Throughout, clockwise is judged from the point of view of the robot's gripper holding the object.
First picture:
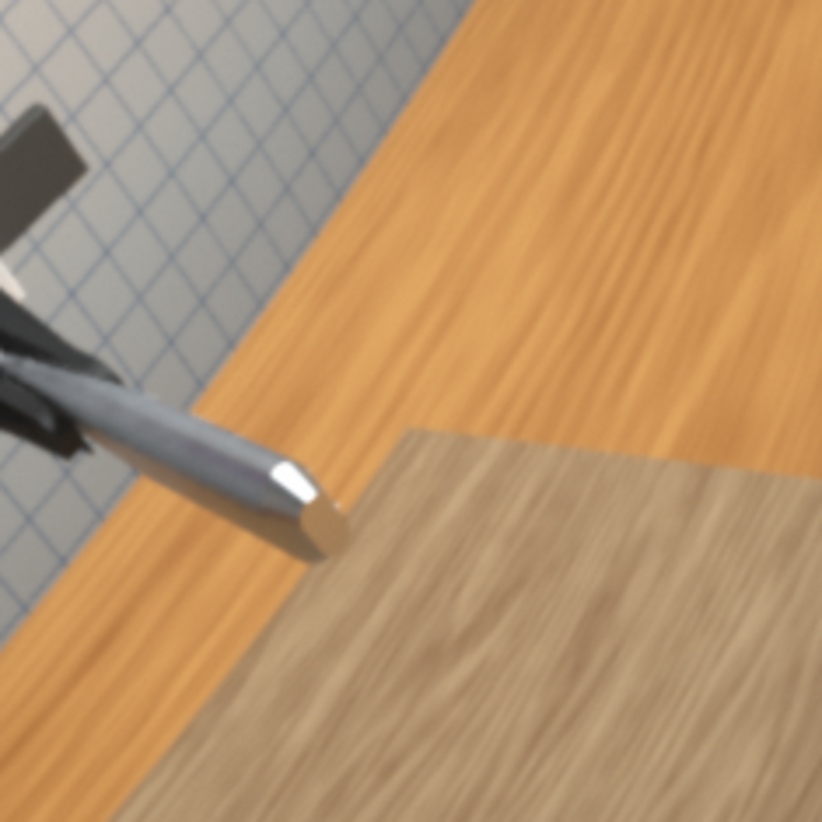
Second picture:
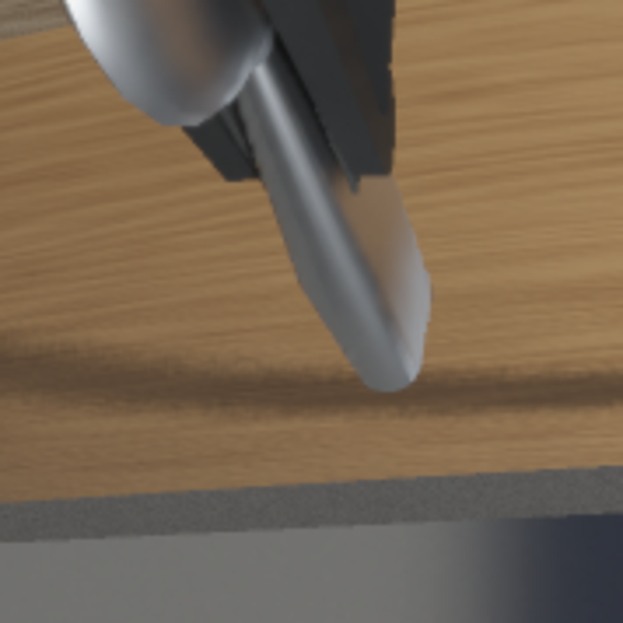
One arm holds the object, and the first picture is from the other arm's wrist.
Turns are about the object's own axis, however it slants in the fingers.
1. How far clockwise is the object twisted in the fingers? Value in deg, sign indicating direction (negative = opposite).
+8
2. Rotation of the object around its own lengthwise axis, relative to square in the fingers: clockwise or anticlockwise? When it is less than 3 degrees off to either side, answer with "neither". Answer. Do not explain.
Clockwise
